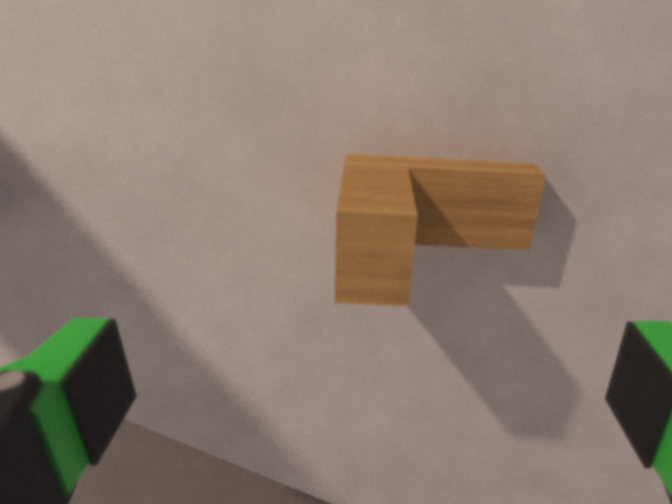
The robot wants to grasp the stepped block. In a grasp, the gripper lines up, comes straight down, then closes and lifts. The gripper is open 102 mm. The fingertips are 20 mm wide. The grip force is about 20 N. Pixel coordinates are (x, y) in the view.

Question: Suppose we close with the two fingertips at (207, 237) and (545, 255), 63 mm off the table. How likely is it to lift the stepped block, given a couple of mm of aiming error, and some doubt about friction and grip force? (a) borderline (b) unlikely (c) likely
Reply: a
